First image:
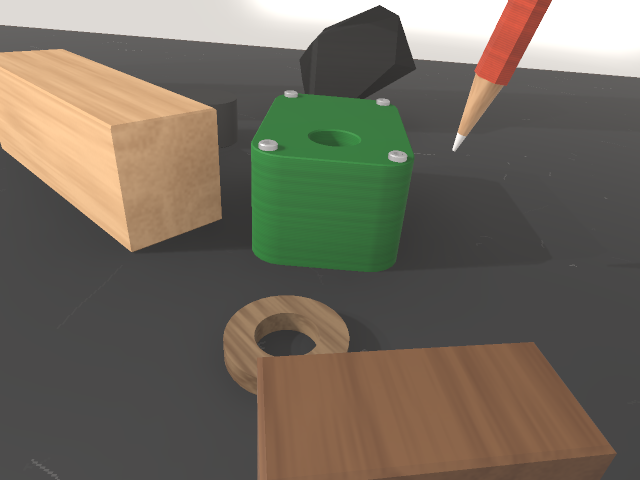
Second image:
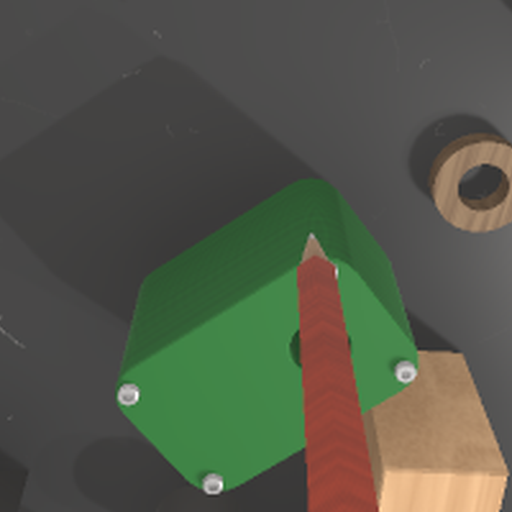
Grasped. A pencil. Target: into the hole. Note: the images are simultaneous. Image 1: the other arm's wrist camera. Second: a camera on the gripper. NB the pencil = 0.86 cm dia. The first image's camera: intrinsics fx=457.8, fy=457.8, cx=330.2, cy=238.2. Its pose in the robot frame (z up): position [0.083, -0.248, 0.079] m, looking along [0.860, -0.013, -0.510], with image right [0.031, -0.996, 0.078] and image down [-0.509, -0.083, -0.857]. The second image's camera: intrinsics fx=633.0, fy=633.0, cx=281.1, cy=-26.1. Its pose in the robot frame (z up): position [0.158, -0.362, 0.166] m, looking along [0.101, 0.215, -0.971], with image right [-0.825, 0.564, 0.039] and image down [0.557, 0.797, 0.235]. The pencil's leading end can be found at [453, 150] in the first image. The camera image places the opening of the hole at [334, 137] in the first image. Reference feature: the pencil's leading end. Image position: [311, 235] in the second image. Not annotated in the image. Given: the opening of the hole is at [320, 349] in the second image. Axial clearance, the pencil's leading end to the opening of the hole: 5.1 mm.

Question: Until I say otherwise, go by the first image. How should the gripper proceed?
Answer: Swing the pencil's tail end 13° left and 4° to the far side, pivoting on its leading end. Move the pencil 33.6 mm left and 13.8 mm to the far side. Then push it straight in.

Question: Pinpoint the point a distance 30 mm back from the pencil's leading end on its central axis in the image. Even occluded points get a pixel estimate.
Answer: [512, 34]

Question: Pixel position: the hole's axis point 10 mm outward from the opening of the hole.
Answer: [337, 104]

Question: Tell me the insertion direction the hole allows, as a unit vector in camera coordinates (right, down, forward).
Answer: [-0.08, 0.86, 0.51]

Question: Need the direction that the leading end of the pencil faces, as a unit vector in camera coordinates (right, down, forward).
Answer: [-0.29, 0.76, 0.58]

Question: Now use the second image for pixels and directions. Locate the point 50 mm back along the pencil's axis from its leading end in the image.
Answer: [327, 373]

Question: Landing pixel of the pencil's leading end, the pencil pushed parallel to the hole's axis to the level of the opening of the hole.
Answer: [309, 221]

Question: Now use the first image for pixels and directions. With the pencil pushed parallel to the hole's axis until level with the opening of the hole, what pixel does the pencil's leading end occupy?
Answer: [449, 168]

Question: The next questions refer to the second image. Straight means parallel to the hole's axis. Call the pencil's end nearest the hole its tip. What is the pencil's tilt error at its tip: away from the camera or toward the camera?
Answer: The tip is off by 14° away from the camera.

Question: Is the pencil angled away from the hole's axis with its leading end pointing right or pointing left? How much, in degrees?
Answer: Right, 1°
